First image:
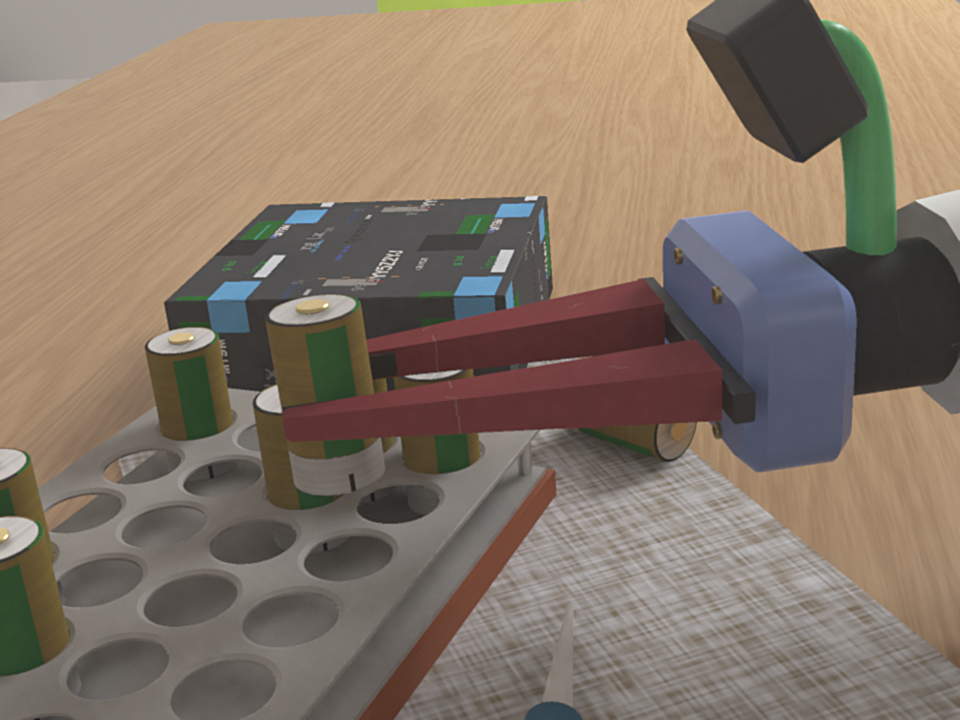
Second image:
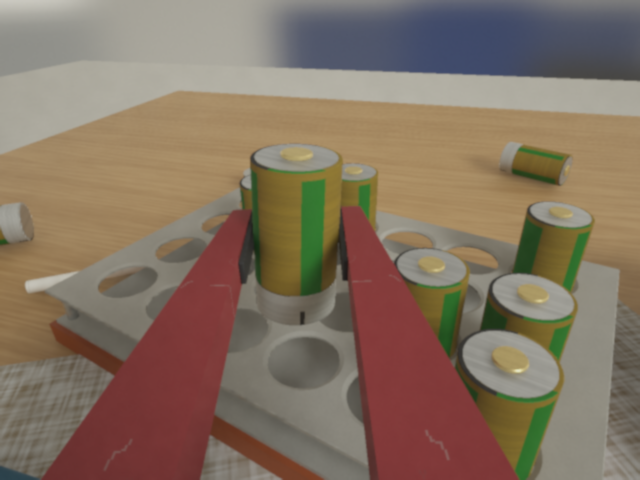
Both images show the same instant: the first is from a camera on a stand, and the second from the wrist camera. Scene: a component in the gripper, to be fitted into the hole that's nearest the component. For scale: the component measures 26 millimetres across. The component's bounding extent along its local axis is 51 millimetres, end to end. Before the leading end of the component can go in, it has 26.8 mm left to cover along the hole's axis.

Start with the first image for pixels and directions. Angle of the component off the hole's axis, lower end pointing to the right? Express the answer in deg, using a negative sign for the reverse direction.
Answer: 1

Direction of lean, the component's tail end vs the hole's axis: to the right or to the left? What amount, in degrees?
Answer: Left, 1 deg

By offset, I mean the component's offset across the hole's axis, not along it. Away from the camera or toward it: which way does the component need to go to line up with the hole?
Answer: away

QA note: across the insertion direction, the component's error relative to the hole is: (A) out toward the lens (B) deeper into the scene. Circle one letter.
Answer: A

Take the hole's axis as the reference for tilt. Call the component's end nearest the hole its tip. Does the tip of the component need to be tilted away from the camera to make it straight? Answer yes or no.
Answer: yes

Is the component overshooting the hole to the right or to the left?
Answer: right

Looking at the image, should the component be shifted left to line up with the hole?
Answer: Yes
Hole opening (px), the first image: (347, 553)
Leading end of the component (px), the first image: (339, 475)
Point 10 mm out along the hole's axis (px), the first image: (343, 524)
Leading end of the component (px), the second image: (295, 301)
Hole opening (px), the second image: (303, 358)
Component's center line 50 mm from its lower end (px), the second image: (296, 156)
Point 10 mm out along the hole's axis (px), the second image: (302, 337)
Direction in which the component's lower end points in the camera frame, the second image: [-0.03, 0.88, 0.48]
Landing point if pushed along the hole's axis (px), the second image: (299, 359)
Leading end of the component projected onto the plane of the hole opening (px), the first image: (351, 556)

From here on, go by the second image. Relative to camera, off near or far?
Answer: Near

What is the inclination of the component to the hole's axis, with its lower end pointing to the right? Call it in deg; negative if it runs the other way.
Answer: -3

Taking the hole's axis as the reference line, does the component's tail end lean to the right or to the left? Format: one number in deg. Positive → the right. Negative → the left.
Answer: 3
